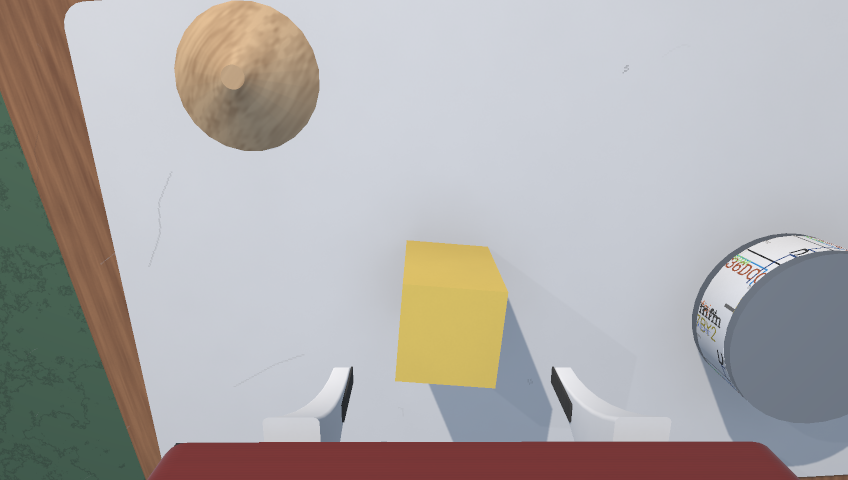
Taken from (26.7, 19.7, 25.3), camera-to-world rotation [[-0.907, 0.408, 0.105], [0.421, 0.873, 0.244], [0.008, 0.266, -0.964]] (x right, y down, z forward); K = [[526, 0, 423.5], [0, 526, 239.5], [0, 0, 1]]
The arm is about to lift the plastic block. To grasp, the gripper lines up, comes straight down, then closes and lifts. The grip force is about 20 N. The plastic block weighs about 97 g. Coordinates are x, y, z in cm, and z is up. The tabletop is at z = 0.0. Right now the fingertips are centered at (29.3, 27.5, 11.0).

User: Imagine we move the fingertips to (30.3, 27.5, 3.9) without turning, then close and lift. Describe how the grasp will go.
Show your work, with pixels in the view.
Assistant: Open fingertips: (352, 299) and (490, 299)
Their height above the table: 3.9 cm
Way in: a finger hits the plastic block at (498, 315).
Answer: A finger hits the plastic block on the way in.
